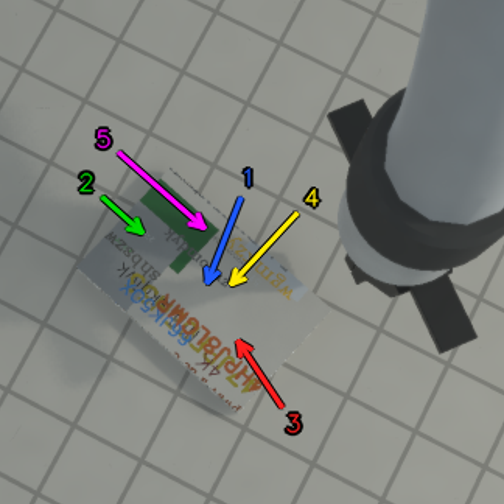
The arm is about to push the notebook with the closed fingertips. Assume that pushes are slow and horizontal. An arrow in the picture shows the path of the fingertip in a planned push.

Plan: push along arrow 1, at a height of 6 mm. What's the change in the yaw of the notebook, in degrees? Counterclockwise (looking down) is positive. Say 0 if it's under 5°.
0
